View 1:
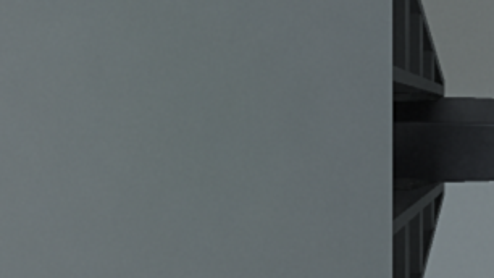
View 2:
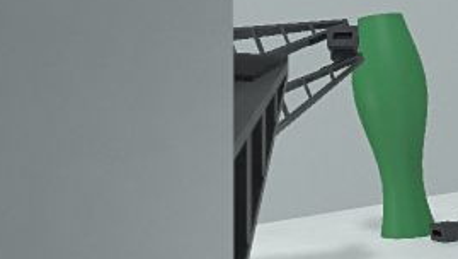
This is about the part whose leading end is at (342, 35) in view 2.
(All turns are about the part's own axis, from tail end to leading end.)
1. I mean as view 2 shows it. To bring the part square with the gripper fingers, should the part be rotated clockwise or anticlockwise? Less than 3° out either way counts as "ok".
Anticlockwise
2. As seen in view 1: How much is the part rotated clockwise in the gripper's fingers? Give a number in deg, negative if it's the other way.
-19
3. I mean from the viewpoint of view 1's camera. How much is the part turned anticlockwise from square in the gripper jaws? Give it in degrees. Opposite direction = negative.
19
